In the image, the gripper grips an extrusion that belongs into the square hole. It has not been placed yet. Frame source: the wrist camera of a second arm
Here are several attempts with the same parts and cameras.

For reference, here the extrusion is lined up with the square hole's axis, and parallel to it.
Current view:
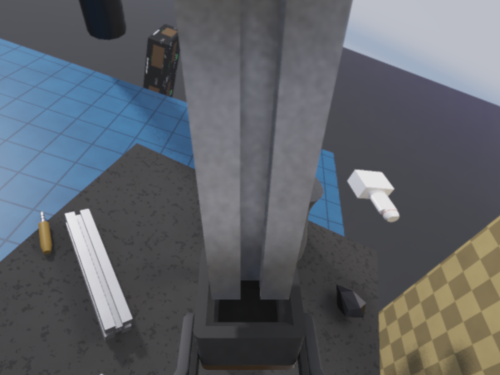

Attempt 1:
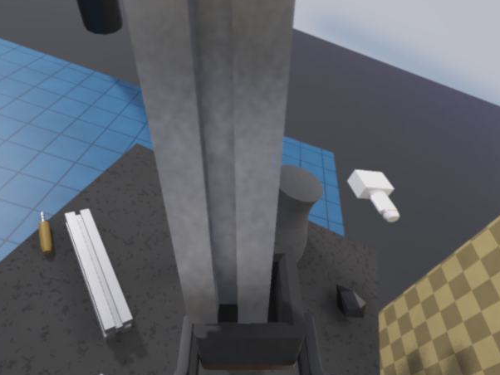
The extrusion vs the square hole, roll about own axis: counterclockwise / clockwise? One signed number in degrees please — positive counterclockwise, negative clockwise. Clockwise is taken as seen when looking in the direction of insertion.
0
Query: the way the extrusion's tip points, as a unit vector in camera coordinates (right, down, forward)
[0.01, 0.77, 0.63]

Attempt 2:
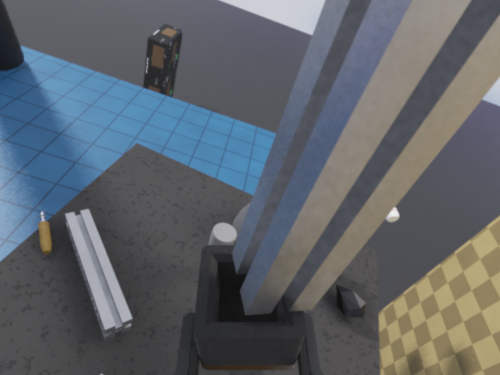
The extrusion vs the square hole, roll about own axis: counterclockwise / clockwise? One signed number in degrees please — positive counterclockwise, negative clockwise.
11
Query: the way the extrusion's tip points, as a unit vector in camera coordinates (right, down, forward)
[-0.23, 0.70, 0.67]
